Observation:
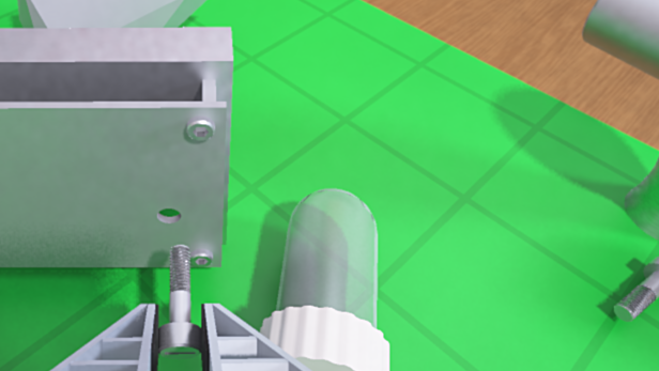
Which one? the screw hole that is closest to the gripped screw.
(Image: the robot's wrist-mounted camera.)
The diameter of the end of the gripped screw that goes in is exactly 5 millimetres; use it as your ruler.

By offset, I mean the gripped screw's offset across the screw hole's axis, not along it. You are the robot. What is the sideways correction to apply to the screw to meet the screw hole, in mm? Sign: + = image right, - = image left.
-3.0 mm

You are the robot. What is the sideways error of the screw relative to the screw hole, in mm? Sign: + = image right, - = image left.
+3.0 mm

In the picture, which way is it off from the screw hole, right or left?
right

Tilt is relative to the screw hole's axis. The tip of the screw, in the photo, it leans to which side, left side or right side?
left

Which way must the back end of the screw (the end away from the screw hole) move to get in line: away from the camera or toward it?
Toward it

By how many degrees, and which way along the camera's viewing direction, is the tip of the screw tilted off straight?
8.2° toward the camera

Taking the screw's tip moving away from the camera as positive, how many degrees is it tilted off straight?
-8.2°
